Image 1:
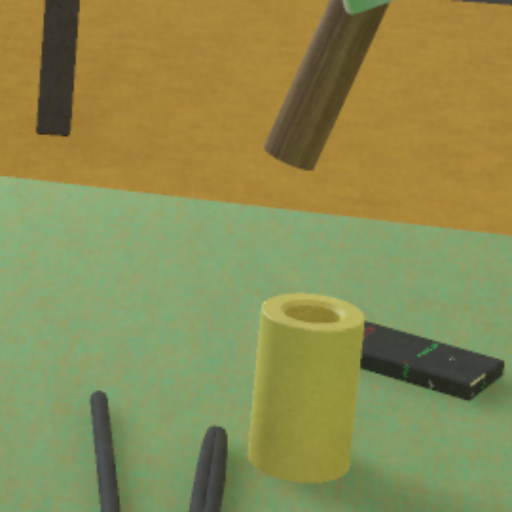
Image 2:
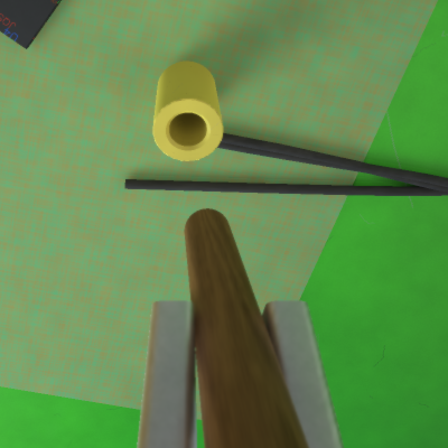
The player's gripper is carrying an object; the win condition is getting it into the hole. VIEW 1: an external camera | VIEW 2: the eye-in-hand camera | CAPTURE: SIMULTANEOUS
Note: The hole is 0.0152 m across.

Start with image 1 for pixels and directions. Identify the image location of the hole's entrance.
(313, 311)
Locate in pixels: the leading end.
(288, 158)
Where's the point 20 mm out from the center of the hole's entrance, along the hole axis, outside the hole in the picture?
(320, 240)
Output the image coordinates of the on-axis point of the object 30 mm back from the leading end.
(335, 55)
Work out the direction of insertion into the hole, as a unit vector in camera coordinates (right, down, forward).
[-0.08, 0.98, 0.20]
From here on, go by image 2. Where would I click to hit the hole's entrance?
(188, 131)
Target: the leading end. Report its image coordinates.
(207, 230)
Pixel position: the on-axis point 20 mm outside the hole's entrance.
(189, 158)
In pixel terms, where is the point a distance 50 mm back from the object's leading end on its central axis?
(227, 323)
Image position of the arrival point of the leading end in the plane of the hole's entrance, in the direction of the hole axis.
(201, 157)
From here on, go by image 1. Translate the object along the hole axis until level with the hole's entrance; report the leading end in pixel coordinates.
(273, 317)
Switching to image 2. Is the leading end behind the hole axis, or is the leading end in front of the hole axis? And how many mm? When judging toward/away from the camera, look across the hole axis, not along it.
Behind, 12.1 mm
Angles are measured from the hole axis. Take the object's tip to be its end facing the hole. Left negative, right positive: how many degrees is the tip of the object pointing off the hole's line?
-3°
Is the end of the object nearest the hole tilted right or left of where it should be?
left
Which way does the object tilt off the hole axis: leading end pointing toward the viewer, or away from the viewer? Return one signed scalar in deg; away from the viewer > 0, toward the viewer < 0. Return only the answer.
18
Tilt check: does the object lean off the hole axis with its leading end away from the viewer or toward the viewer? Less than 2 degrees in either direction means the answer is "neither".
Away
